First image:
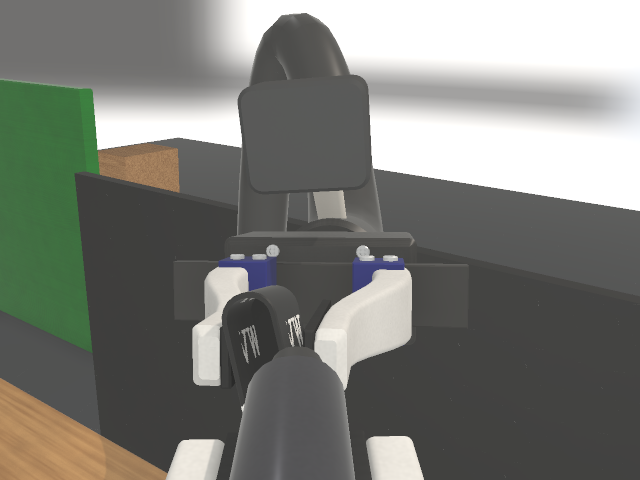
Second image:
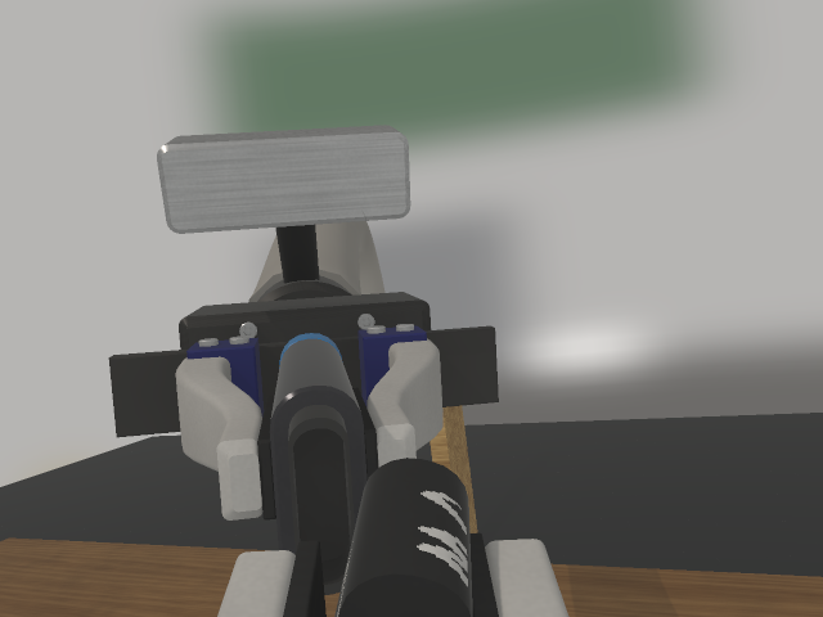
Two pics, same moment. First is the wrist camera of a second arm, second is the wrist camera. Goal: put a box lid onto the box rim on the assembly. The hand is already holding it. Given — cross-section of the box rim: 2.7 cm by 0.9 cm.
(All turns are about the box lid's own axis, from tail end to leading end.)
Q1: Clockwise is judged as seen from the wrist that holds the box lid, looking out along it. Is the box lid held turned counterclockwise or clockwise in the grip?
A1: Clockwise
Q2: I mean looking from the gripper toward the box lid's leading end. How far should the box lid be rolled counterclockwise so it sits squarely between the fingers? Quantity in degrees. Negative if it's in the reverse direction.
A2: 14
